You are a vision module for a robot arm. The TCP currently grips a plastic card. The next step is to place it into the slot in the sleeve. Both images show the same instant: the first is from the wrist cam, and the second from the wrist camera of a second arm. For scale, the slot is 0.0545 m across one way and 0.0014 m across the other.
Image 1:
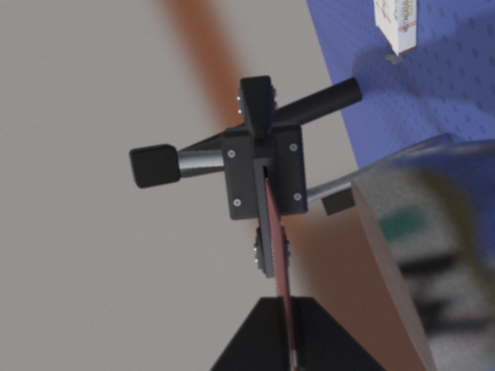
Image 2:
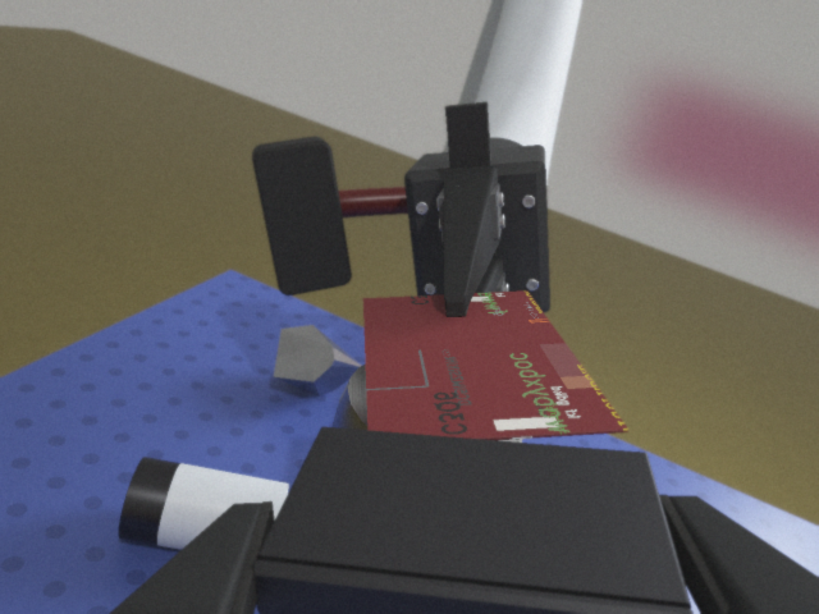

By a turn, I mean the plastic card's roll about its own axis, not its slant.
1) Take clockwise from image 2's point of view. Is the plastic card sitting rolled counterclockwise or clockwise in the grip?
clockwise
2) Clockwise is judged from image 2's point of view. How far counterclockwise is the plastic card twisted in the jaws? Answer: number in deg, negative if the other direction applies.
-5
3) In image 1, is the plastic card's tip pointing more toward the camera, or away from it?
away
